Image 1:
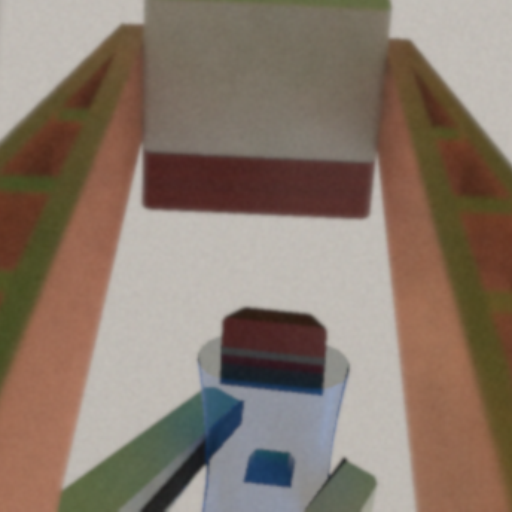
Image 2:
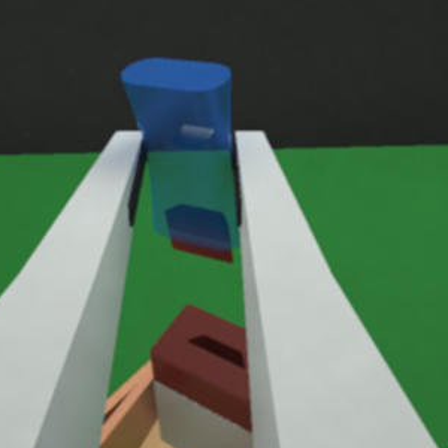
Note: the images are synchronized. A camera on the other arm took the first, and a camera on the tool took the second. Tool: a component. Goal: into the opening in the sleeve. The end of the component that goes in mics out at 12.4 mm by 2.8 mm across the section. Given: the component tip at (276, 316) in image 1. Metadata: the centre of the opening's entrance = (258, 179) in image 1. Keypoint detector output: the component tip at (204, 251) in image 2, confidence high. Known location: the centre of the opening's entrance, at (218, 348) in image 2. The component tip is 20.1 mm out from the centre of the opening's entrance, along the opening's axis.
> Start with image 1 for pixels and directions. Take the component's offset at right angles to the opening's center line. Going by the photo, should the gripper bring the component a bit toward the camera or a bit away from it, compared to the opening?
A bit toward the camera, 2 mm.
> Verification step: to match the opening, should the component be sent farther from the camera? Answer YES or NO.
NO
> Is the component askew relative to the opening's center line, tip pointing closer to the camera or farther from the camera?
farther
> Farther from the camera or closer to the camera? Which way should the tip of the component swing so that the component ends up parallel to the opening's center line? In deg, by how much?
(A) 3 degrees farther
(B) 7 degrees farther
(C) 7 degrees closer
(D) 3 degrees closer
C
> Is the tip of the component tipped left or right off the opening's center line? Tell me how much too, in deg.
left, 1 degree
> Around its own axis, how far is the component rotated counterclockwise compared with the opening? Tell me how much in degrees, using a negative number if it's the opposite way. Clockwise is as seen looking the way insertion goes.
7
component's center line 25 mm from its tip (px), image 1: (266, 493)
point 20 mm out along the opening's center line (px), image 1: (249, 326)
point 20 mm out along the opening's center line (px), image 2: (213, 264)
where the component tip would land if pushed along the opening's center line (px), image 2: (210, 334)
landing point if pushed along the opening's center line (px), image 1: (286, 169)
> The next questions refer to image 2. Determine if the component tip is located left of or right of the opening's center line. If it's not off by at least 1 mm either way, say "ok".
left
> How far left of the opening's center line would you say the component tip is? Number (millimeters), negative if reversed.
1
